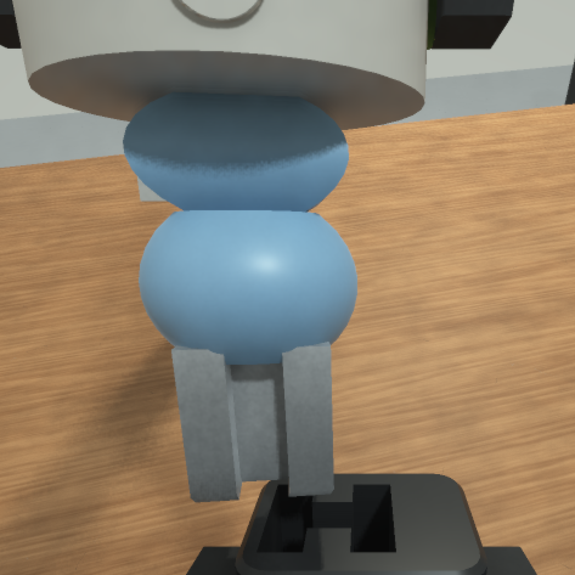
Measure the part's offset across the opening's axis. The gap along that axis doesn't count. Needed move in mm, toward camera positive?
2.9 mm
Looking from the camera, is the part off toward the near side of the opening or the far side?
Far side
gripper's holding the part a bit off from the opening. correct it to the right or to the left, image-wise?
to the right
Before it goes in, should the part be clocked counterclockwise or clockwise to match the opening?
clockwise
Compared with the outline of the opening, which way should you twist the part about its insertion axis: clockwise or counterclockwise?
Twist it clockwise.
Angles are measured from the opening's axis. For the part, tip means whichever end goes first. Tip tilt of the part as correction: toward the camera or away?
As correction, the tip should be tilted 3° away from the camera.
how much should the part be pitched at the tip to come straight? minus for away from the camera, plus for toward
-3°
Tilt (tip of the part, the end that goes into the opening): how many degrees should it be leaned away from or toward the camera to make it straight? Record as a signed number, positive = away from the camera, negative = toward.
3°
